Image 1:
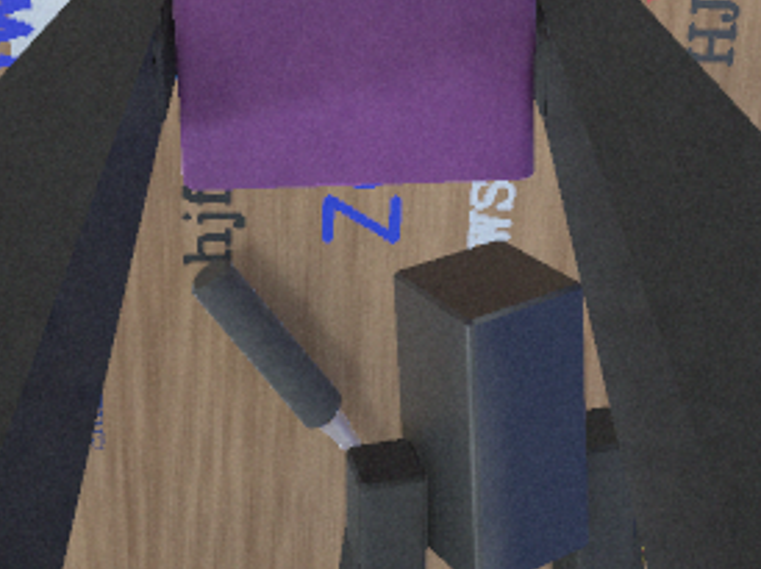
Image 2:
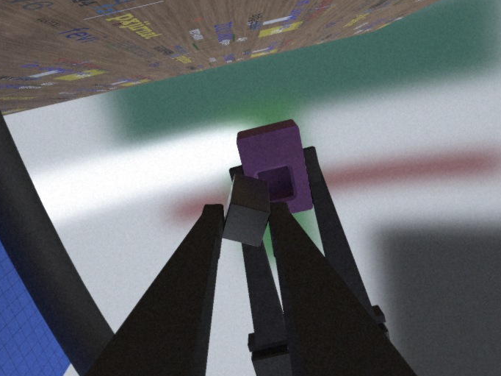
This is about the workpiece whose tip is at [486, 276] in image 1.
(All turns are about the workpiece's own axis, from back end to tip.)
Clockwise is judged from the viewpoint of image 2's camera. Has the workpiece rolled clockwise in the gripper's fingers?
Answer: yes
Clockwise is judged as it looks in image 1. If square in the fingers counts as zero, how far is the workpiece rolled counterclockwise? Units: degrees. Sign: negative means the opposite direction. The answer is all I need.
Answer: 16
